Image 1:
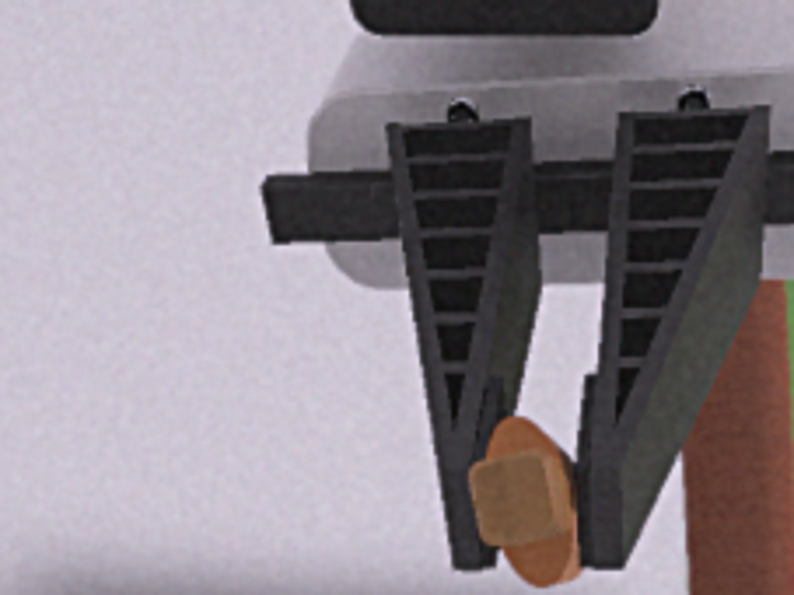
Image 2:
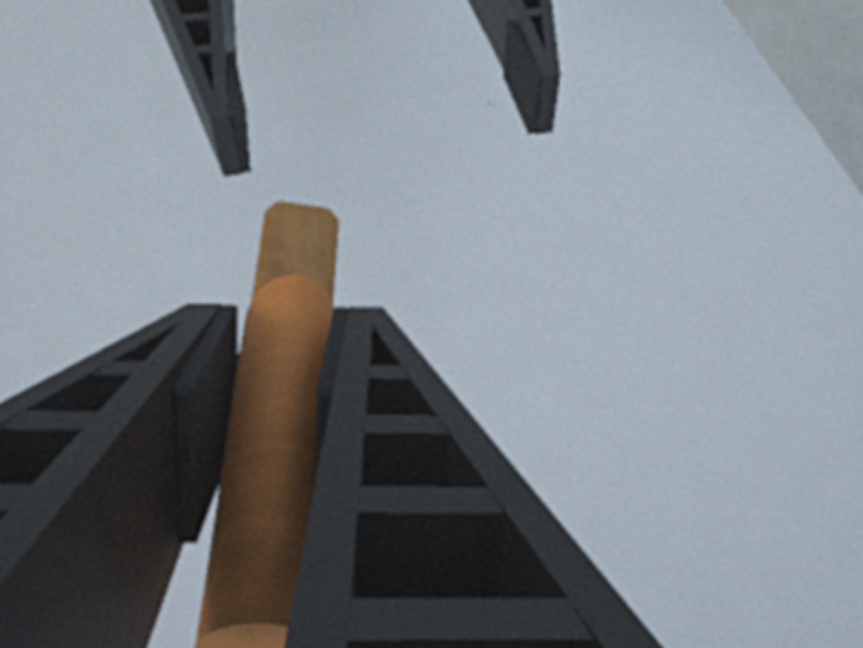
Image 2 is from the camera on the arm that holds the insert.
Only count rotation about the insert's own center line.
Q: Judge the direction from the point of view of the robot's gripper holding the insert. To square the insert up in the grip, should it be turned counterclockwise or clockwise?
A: counterclockwise
